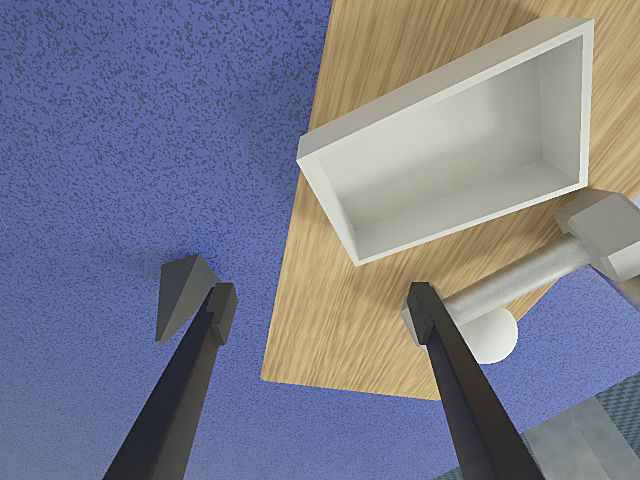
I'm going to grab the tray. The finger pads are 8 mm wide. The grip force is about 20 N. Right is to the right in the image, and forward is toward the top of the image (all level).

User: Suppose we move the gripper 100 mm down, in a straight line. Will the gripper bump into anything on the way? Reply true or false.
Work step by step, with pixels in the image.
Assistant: Path of the gripper's tip: (322, 292) to (321, 174)
Height above the table: 114 mm to 13 mm
Nothing is in the way.
Answer: false
